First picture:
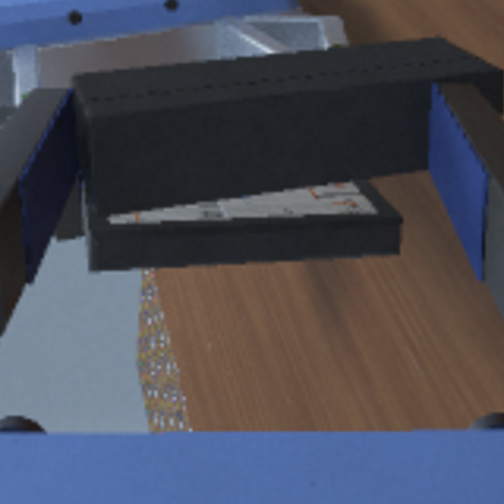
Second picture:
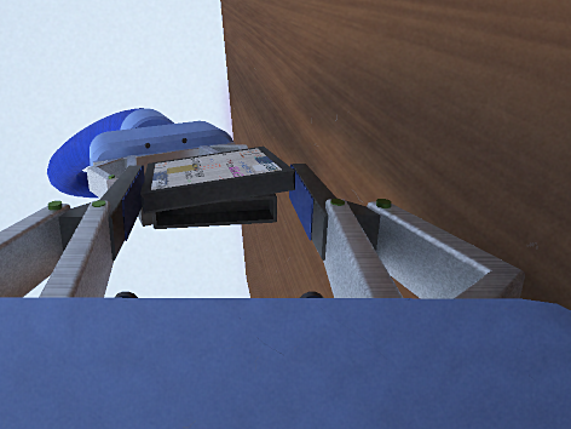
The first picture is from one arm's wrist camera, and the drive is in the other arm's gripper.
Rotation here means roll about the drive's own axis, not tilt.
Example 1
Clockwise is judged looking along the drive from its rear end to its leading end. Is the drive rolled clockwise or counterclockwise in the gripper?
Counterclockwise
